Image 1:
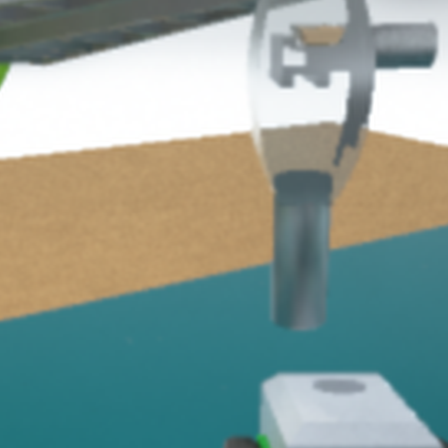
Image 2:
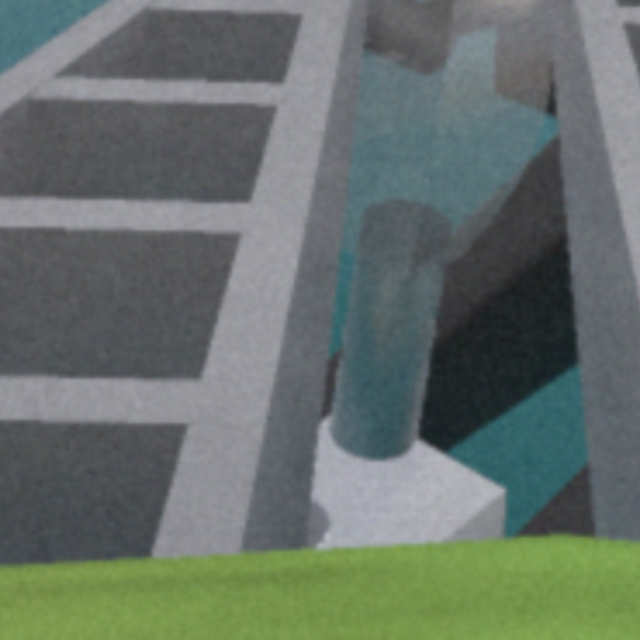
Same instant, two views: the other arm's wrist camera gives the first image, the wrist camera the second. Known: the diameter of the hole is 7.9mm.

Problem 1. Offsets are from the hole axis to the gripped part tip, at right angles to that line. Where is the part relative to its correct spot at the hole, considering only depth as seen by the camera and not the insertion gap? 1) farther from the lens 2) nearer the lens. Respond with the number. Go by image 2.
2

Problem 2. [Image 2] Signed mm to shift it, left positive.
7.3 mm

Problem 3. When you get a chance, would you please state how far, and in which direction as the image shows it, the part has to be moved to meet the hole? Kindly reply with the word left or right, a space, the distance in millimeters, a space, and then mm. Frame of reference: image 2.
left 7.3 mm

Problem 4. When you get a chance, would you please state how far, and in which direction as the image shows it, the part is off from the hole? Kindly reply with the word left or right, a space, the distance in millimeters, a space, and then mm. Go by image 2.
right 7.3 mm

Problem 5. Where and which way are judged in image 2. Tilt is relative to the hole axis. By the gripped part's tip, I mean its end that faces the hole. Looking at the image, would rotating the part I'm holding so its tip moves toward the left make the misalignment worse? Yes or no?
Yes

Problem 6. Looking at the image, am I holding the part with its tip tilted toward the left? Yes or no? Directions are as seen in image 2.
Yes

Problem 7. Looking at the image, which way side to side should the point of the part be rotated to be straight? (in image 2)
Right

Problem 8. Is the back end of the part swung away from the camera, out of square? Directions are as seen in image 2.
Yes

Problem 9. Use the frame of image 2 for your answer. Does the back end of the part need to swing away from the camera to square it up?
No

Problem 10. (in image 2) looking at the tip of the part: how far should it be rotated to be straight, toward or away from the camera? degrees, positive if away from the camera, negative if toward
+4.8°
